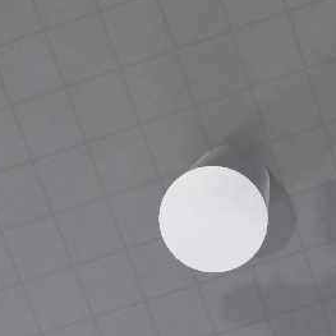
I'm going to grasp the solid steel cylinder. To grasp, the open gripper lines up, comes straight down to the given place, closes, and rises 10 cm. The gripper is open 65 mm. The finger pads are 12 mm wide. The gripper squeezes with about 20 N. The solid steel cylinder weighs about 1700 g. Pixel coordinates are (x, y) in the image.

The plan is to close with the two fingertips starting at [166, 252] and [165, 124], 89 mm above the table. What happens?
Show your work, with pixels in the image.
Way in: clear.
The fingers overlap it by 25 mm from their tips.
They meet a corner or a slope.
That's too steep for friction to hold.
Answer: It slips out as the fingers close.
